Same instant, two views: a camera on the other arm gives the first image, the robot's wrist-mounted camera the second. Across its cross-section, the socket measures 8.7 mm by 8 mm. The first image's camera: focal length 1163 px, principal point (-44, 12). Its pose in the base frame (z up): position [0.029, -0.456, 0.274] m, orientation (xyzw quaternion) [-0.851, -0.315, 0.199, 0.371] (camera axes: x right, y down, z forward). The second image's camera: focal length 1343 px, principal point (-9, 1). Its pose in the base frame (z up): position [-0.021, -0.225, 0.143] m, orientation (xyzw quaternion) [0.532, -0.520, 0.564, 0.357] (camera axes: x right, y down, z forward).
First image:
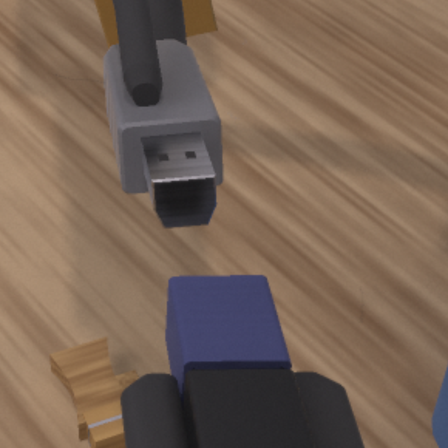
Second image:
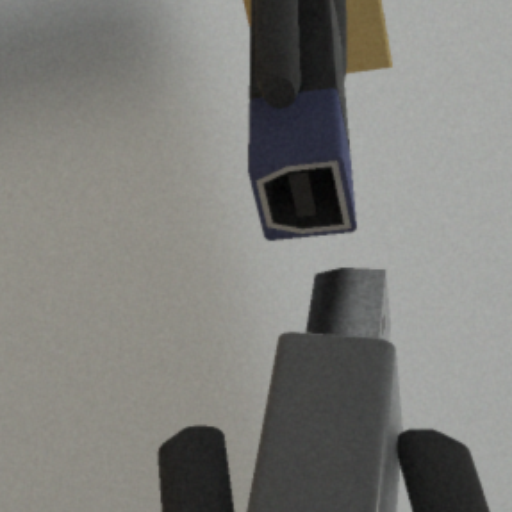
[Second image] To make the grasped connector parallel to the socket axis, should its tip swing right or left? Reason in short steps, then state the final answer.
Tip at (352, 293)
20 mm back along its center line: (333, 446)
If it were straight, that would be at (364, 445)
The difference has a component of 31.4 px left
At about 11.0 px/mm, that's 31.4 / 11.0 = 2.9 mm
Its back end leans asin(2.9 / 20) = 8° that way, so its tip points right
So: left
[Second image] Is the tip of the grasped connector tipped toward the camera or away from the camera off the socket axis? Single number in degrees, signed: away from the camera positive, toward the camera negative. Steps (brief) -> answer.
If it were straight, the grasped connector would be seen about 44° from end-on
It's seen about 46° from end-on
Its back end leans 46 - 44 = 2° away from the camera, so its tip points toward the camera
So: -2
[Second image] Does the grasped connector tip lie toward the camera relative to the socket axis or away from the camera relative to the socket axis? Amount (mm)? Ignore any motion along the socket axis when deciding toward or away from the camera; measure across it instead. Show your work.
The second image: tip at (352, 293), socket at (302, 199)
The first image: tip at (185, 203), socket at (215, 309)
Let g be the gap along the axis, d the offset away from the second image's camera, and s the offset to the right in the second image
s ≈ 4.8 mm
In the second image it looks 9.9 mm out along the axis: 0.64 g + 0.76 d - 0.02 s = 9.9
In the first image it looks -0.8 mm across the axis (right is positive): -0.99 d + 0.1 s = -0.8
Solving: g = 14.1 mm, d = 1.3 mm
So: 1.3 mm away
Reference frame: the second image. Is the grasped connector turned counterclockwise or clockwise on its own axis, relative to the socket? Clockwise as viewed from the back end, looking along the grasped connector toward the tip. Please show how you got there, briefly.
Across its tip, its midline runs from (317, 291) to (388, 296)
Matched to the socket, that would run from (318, 293) to (388, 294)
So it's rolled about 4° clockwise
So: clockwise
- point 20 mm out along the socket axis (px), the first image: (191, 200)
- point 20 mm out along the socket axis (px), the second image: (307, 326)
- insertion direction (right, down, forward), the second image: [0.17, -0.53, 0.83]
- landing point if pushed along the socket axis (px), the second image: (346, 207)
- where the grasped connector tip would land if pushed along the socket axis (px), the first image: (201, 280)
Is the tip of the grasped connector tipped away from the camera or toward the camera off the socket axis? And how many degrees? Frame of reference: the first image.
8° toward
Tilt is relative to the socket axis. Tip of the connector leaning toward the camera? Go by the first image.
Yes
